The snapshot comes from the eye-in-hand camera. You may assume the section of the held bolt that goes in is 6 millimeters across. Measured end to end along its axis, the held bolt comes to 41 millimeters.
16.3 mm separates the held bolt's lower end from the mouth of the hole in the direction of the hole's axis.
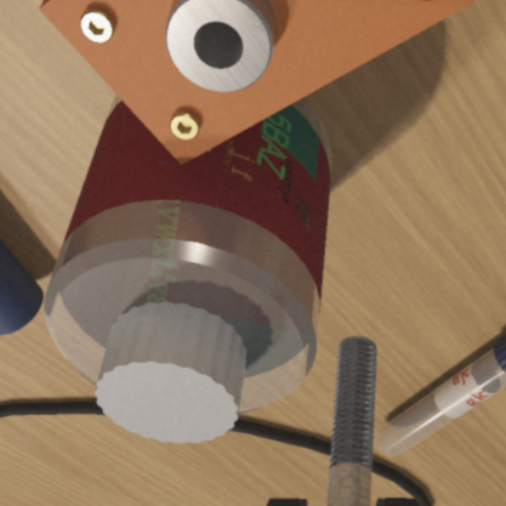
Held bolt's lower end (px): [357, 346]
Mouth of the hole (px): [218, 45]
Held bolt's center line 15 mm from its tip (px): [352, 433]
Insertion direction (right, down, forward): [0.11, -0.83, 0.55]
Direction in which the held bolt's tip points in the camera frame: [0.11, -0.85, 0.51]
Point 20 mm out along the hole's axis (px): [193, 148]
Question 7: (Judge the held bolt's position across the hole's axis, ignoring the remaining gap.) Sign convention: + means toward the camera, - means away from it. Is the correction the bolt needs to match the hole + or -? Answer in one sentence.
The correction is +.
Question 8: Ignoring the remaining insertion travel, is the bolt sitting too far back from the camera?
Yes.
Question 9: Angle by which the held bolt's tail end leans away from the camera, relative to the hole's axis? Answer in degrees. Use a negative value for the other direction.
+3
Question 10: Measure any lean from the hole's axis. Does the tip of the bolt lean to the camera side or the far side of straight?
It leans to the camera side, by 3°.
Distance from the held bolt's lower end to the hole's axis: 43 mm
